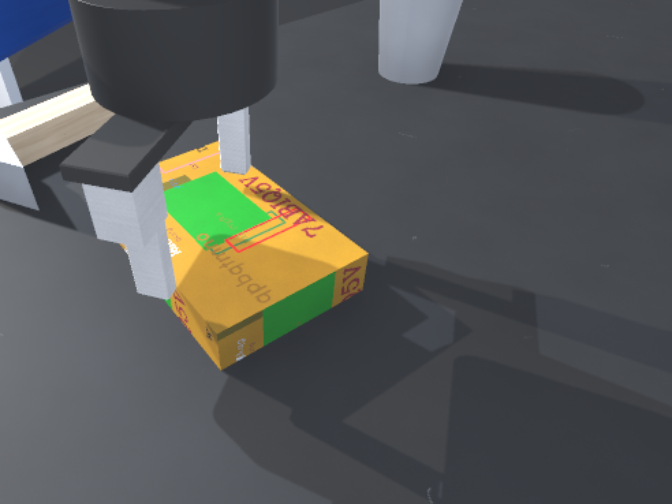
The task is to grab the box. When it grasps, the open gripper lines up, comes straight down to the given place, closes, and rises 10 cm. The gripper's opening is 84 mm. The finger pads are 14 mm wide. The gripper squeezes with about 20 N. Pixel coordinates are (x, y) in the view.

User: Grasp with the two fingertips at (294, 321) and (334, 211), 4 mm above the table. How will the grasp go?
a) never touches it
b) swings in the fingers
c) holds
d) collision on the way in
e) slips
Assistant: d
